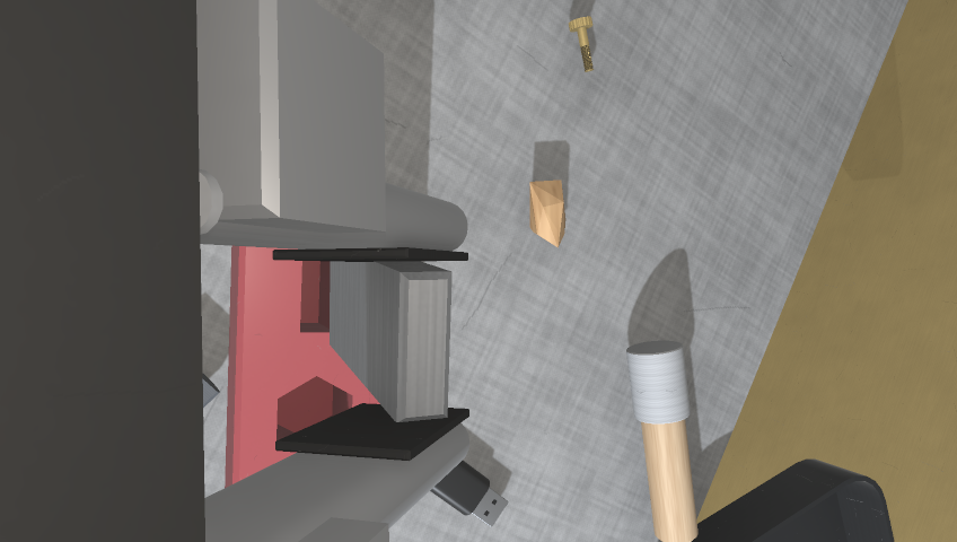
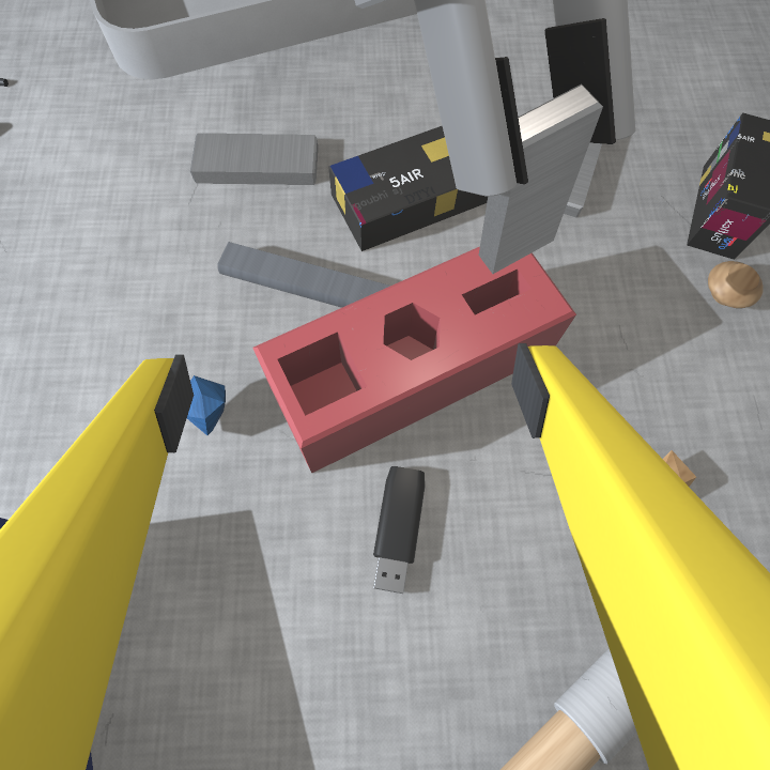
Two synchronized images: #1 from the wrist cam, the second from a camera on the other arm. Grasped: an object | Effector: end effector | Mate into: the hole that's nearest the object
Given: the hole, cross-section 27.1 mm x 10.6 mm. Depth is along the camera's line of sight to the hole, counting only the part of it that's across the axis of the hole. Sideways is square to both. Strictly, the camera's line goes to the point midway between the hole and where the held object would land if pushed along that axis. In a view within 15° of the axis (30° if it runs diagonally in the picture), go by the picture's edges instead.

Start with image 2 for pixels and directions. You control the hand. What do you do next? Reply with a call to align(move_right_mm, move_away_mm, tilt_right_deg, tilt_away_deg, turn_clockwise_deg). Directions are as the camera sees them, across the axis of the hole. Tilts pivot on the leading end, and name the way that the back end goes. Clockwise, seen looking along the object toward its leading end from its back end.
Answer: align(-1.1, 1.0, 3, 4, 2)
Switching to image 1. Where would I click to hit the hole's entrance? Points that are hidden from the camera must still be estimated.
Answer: (319, 287)
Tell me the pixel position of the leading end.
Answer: (346, 293)
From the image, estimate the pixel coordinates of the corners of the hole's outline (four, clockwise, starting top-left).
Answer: (302, 241), (338, 242), (335, 332), (300, 332)
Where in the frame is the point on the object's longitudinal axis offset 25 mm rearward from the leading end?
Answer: (370, 309)
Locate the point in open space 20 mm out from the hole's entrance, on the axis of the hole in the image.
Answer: (332, 290)
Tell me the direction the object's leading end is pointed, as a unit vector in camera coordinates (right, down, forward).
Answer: [-0.39, -0.13, 0.91]
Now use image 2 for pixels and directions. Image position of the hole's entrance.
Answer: (496, 291)
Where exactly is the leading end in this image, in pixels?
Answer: (515, 249)
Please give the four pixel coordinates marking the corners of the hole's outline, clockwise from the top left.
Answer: (461, 294), (517, 268), (531, 288), (474, 315)
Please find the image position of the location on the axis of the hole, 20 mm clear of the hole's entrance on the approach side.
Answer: (506, 264)
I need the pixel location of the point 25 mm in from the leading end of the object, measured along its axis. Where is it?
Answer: (526, 207)
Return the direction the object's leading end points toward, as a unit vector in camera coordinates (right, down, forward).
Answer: [0.07, 0.34, 0.94]
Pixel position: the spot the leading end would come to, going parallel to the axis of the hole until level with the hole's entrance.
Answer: (498, 294)
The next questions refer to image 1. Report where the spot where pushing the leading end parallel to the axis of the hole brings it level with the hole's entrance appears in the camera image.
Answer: (324, 287)
